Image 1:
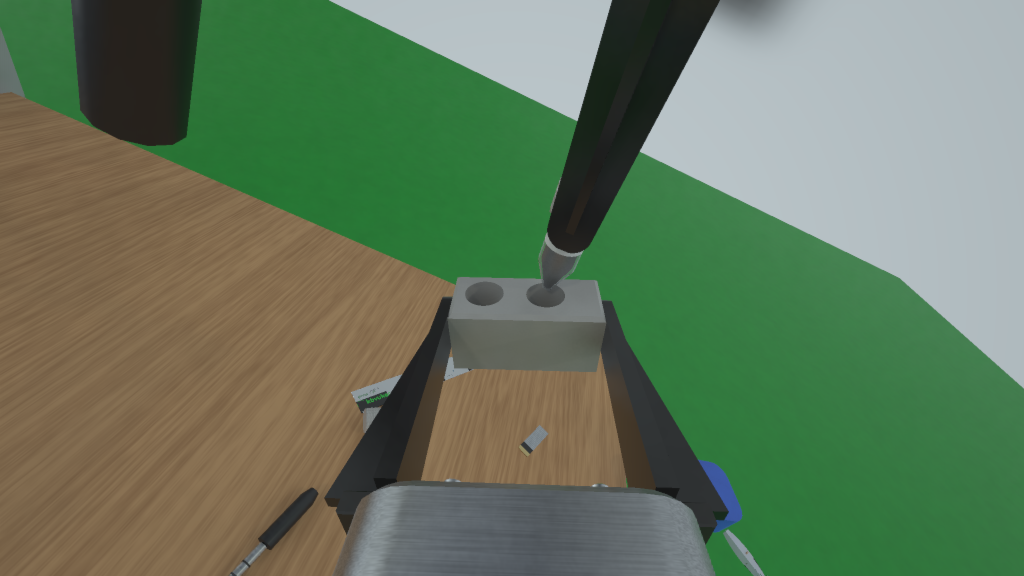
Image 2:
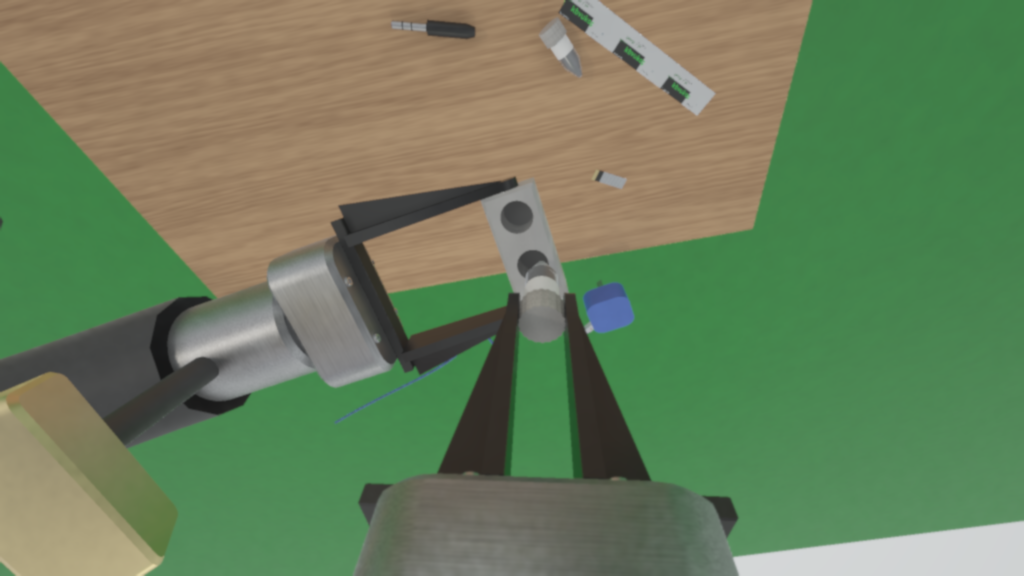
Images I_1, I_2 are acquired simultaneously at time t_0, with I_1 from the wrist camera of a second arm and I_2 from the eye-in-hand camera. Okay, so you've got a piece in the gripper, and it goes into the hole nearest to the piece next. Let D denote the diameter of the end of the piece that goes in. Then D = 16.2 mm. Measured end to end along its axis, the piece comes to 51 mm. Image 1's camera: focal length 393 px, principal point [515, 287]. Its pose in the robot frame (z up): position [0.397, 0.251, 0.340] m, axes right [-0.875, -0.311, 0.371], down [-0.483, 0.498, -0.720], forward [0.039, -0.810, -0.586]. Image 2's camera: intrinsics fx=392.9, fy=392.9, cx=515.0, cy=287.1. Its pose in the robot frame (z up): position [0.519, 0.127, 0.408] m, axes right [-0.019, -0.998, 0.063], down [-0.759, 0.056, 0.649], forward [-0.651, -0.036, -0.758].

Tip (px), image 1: [546, 287]
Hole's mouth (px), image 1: [545, 294]
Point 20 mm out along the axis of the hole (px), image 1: [548, 256]
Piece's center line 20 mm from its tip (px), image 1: [560, 252]
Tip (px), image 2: [541, 264]
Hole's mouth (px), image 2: [532, 265]
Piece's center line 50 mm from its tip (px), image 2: [541, 324]
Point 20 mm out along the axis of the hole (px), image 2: [532, 277]
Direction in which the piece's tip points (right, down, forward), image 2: [0.05, -0.56, 0.83]
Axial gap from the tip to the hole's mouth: 1 mm
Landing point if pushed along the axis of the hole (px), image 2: [541, 263]
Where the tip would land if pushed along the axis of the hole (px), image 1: [546, 288]

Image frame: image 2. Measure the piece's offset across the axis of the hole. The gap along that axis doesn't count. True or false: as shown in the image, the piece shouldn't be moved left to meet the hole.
False

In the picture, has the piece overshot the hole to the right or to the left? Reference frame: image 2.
It has overshot to the right.

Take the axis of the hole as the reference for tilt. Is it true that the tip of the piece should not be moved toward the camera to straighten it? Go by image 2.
Yes
